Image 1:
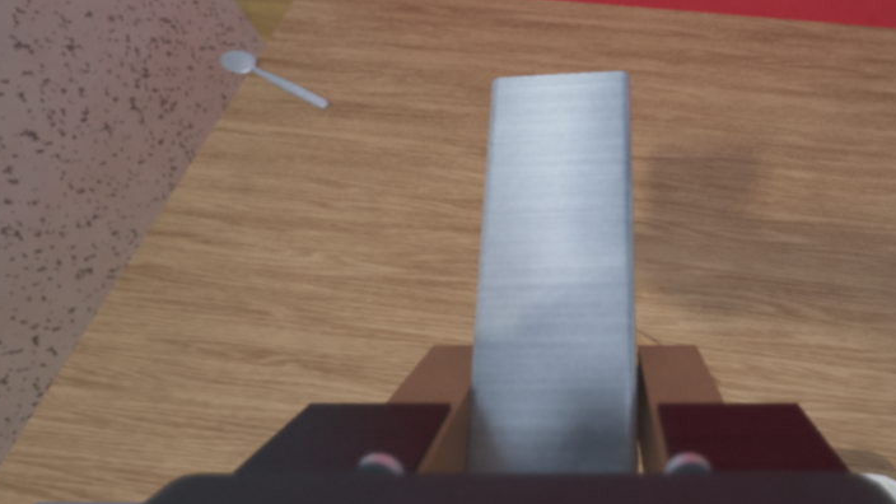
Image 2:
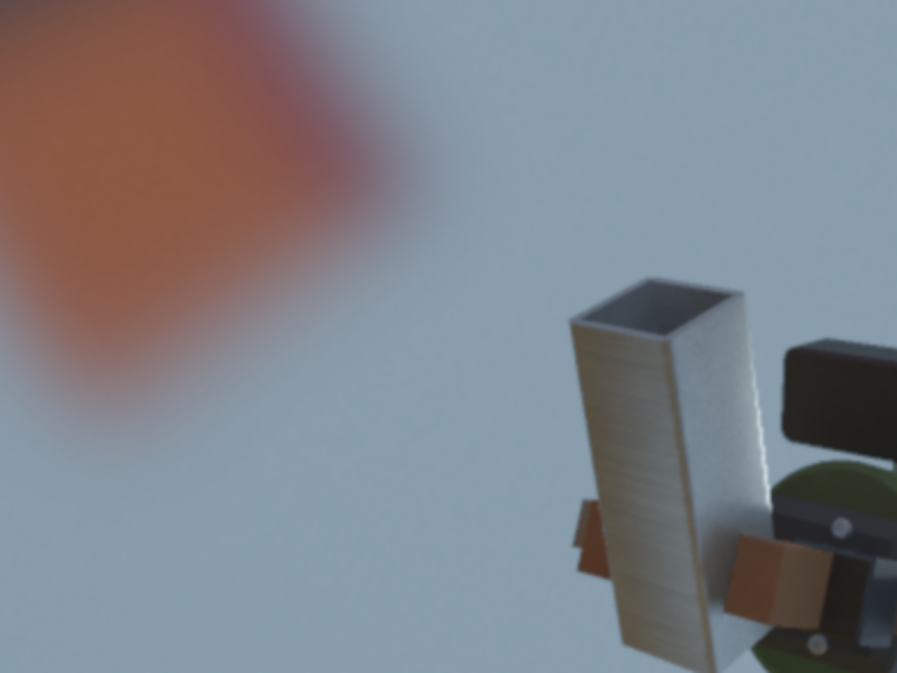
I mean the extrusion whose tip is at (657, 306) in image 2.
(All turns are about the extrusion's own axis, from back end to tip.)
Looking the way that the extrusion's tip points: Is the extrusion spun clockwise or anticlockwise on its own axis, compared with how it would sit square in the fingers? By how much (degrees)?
4° anticlockwise
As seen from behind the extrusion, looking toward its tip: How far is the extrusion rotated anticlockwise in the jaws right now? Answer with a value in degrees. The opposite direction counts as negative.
4
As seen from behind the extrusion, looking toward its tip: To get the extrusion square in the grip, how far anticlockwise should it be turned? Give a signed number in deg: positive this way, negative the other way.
-4
